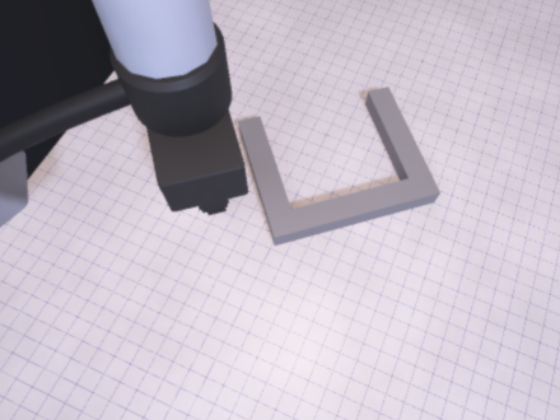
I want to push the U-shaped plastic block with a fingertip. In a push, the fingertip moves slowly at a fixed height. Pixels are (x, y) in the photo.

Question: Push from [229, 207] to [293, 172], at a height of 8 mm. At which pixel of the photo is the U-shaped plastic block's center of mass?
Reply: [340, 175]

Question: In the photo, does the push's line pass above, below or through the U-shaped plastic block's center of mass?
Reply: Above it

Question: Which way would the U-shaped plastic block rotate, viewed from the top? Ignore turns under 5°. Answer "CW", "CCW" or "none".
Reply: CW
